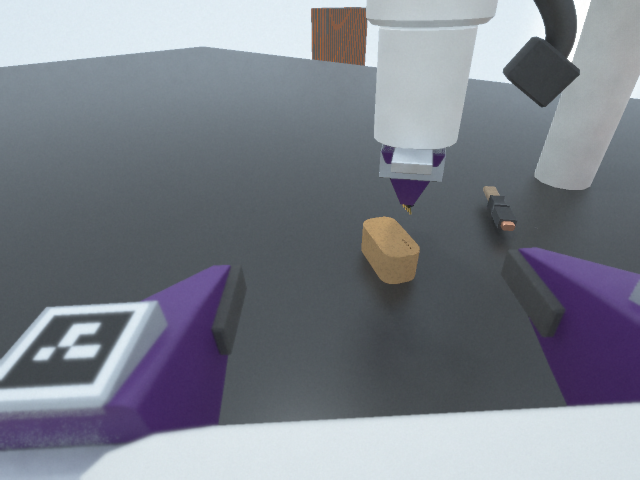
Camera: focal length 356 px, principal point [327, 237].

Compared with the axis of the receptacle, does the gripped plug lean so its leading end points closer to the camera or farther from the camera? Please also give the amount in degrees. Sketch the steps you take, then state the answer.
Leading end at [407, 210]
10 mm back along its center line: [405, 199]
If it were straight, that would be at [409, 198]
The difference has a component of 0.8 px closer to the camera
At about 0.65 px/mm, that's 0.8 / 0.65 = 1.2 mm
Its top leans asin(1.2 / 10) = 7° that way, so its leading end points farther from the camera
Final answer: farther, 7°
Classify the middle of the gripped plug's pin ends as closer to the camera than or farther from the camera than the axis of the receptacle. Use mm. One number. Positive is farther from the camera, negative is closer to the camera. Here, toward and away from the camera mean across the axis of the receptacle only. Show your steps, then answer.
Leading end at [407, 210], receptacle at [406, 243]
Gap along the axis ≈ 22.3 mm
Pushed straight in, it lands at [403, 236]
Its miss has a component of 7.0 px farther from the camera
Scale that way ≈ 0.74 px/mm
Offset = 7.0 / 0.74 = 9.5 mm
Final answer: 9.5
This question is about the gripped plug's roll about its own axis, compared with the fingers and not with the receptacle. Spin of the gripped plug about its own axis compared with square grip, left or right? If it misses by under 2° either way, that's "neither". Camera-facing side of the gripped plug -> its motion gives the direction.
right
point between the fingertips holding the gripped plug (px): [407, 196]
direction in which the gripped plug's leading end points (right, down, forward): [0.25, 0.77, 0.59]
